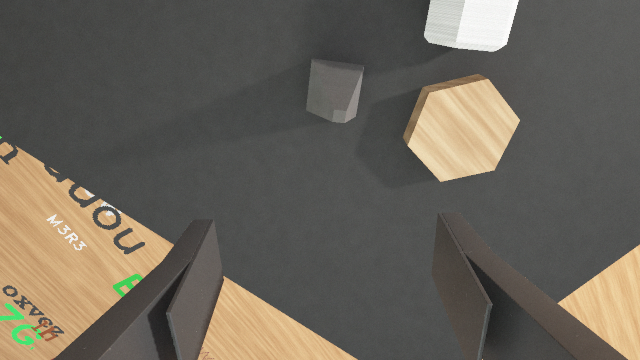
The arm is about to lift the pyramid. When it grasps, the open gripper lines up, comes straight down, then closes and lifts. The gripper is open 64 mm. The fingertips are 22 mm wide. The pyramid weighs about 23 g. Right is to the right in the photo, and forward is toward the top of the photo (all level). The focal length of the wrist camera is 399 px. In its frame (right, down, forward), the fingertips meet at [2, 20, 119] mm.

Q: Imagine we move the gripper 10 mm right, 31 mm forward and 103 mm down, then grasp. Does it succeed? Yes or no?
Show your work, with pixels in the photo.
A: Open fingertips: [279, 79] and [407, 75]
Their height above the table: 43 mm
Way in: clear.
The fingers overlap it by 20 mm from their tips.
Width at the pads: 14 mm
Once gripped, the pads press on it about 15° from head-on.
Weight: about 23 g
Center of mass: [335, 95], 5 mm horizontally from the middle of where it's gripped
The pads can hold that.
Answer: Yes

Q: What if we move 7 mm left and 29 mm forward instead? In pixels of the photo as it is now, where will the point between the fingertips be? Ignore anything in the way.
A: [299, 155]

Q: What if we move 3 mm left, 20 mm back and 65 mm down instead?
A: [317, 204]

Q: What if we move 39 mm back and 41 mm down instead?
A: [324, 268]

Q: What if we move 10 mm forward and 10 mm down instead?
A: [326, 201]

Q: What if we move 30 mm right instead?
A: [427, 247]

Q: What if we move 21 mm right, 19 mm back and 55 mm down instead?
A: [371, 212]

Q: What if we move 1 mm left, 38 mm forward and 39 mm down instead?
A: [323, 92]

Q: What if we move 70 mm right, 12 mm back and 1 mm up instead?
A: [553, 282]
